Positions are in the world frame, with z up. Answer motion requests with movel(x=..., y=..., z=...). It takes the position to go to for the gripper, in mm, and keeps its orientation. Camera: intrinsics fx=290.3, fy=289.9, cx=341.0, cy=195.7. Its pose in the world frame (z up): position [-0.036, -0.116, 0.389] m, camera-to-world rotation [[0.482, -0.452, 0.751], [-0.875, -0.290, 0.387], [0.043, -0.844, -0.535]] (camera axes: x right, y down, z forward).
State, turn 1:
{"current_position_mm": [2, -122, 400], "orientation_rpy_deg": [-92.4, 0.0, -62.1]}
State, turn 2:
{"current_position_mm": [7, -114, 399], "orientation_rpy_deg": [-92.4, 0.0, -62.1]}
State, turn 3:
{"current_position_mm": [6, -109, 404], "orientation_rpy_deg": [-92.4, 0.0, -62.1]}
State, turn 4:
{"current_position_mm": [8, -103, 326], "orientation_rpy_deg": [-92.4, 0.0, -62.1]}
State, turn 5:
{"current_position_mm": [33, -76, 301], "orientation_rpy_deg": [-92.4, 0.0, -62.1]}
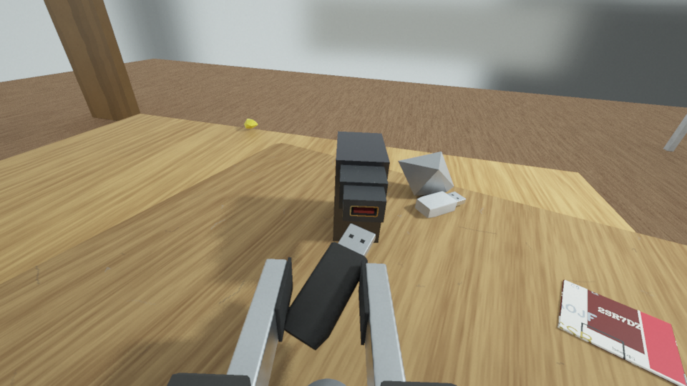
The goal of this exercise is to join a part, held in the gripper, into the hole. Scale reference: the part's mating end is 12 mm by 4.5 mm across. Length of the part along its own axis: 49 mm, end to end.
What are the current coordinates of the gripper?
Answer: [33, -76, 301]

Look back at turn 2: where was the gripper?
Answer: [7, -114, 399]

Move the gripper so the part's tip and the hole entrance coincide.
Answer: movel(x=45, y=-71, z=302)
